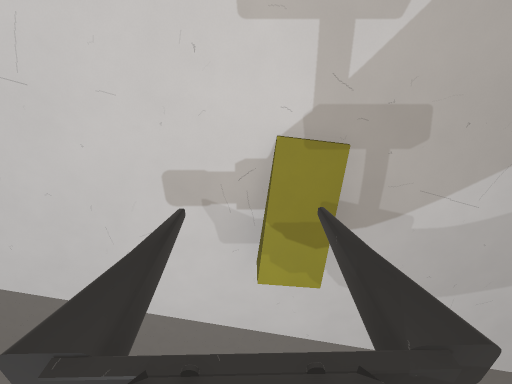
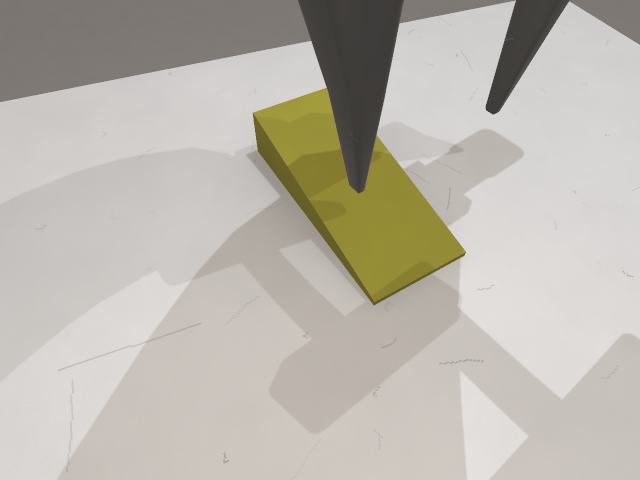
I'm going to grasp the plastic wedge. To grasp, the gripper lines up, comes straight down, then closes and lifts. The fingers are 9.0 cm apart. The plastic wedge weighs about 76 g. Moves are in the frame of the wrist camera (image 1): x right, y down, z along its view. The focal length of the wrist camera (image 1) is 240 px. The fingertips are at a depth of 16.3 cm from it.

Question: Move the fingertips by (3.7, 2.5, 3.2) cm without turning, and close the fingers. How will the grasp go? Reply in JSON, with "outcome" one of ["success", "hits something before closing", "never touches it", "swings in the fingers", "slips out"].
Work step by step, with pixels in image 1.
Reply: Open fingertips: (242, 239) and (352, 237)
Their height above the table: 0.8 cm
Way in: clear.
The fingers overlap it by 1.3 cm from their tips.
Width at the pads: 5.1 cm
Once gripped, the pads press on it about 5° from head-on.
Weight: about 76 g
Center of mass: (295, 231), 0.8 cm horizontally from the middle of where it's gripped
The pads can hold that.
Answer: {"outcome": "success"}
